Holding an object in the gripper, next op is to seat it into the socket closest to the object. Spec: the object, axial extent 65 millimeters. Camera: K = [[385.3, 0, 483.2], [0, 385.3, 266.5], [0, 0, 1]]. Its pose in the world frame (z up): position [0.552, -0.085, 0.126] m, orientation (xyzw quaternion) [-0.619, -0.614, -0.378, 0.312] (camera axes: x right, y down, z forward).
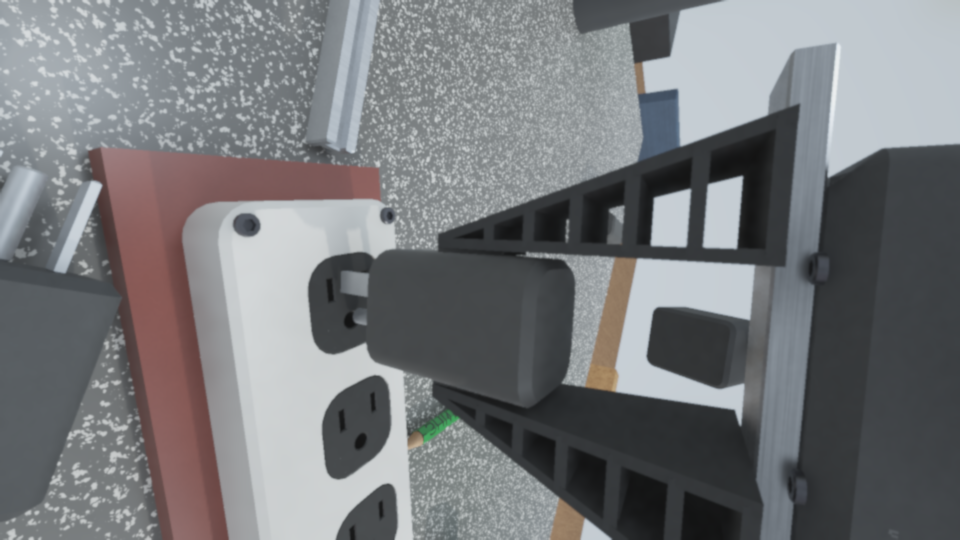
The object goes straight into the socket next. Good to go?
No. Twist the object 8° anticlockwise, as seen from its rear end. Shift the object 2.1 mm toward the bottom of the picture and 1.3 mm toward the viewer. Then push it straight in.
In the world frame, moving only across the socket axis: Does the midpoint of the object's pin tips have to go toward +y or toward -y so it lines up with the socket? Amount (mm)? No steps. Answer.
1.8 mm -y
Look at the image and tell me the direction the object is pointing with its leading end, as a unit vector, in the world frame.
[0.00, 0.00, -1.00]
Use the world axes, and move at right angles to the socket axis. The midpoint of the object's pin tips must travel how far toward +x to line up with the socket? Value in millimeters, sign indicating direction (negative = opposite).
1.7
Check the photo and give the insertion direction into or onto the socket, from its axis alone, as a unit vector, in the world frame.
[0.00, 0.00, -1.00]
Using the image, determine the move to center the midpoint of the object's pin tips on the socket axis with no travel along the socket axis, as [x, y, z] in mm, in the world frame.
[1.7, -1.8, 0.0]
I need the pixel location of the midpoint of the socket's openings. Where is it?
(350, 301)
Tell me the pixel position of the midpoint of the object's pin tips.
(358, 296)
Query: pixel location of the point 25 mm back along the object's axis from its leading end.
(420, 307)
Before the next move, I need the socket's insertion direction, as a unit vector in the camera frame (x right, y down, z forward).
[-0.85, -0.08, 0.52]
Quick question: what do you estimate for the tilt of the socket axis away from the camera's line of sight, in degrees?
41
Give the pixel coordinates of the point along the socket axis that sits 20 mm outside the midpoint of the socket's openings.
(397, 310)
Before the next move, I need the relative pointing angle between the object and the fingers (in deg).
4
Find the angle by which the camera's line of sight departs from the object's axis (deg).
41
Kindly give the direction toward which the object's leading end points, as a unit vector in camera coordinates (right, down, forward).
[-0.85, -0.08, 0.52]
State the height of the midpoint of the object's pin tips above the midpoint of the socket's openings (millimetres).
1.8
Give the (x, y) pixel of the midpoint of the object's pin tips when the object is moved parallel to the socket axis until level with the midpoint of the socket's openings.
(354, 295)
